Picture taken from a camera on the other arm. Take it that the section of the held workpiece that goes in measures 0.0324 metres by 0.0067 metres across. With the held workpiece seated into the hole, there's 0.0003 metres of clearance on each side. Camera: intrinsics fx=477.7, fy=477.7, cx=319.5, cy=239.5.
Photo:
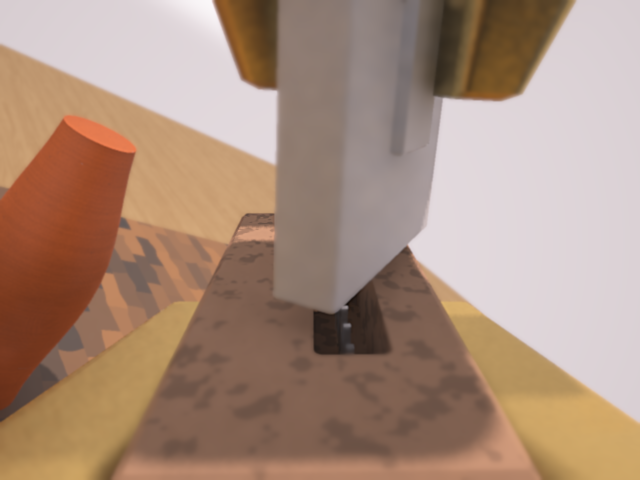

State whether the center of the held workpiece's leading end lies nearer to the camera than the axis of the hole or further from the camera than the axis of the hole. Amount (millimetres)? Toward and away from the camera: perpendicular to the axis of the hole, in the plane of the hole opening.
0.7 mm further
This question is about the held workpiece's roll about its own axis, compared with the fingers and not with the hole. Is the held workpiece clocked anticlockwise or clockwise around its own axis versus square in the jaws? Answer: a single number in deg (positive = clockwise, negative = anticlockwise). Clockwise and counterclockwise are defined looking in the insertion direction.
28
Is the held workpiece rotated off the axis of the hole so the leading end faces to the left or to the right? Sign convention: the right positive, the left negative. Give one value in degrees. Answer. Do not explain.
-3
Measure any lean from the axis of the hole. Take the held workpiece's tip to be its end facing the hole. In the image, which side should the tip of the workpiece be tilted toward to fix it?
Right
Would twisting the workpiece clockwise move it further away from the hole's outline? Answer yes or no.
Yes
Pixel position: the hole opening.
(342, 280)
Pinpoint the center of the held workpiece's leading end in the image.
(366, 255)
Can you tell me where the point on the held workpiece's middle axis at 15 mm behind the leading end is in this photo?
(376, 129)
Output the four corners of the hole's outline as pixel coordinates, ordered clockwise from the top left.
(312, 237), (359, 237), (394, 354), (313, 355)
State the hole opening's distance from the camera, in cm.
5.9 cm
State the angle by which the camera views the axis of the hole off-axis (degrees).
66
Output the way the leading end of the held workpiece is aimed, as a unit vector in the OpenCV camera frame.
[-0.05, 0.94, 0.33]
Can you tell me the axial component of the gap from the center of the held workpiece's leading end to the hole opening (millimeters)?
3.1
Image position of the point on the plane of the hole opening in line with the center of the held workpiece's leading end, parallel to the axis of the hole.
(365, 279)
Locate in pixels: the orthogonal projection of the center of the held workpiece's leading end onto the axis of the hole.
(342, 256)
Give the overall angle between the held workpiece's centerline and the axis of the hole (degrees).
3
